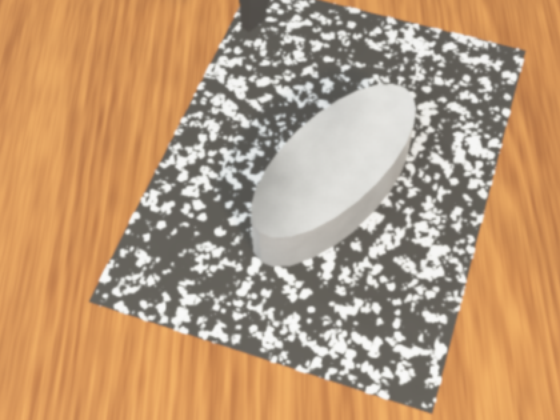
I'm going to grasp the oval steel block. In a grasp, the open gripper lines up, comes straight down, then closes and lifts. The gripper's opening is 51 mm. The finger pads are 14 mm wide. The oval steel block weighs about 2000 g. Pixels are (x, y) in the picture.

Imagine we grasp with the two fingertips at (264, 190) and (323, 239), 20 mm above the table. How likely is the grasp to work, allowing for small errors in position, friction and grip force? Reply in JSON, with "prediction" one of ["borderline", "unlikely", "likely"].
{"prediction": "unlikely"}
